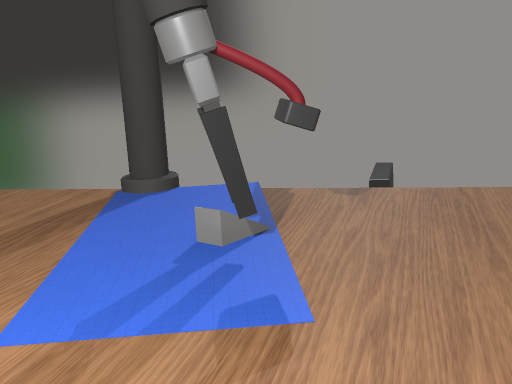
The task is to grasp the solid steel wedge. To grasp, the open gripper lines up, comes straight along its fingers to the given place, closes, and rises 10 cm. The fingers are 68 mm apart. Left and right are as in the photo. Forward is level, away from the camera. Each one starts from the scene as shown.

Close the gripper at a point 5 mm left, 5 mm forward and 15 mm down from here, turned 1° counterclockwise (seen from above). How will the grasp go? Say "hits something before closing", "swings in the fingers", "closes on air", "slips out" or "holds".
slips out

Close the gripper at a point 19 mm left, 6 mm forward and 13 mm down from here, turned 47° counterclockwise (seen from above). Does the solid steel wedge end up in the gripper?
Yes.

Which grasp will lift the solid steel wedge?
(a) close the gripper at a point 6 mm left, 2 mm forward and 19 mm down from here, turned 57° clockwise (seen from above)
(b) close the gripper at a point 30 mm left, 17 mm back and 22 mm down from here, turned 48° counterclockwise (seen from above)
(b)

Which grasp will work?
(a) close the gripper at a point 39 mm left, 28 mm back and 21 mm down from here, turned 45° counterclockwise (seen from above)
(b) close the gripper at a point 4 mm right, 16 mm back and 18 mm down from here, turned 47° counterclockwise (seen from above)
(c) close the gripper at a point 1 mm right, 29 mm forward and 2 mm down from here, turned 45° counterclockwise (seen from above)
(a)

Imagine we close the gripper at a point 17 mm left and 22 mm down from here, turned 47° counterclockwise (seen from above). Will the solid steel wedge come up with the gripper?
Yes

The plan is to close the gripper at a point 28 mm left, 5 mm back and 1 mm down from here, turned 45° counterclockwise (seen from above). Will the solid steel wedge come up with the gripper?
Yes

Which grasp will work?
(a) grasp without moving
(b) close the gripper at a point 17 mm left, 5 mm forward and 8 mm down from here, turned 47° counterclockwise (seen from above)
(b)

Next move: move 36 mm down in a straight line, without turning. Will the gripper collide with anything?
Yes

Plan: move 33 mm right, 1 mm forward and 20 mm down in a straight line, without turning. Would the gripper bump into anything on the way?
No

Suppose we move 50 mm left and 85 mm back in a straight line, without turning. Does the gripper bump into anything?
Yes.

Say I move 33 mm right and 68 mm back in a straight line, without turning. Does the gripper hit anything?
No

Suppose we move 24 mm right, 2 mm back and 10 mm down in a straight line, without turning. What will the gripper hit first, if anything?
Nothing
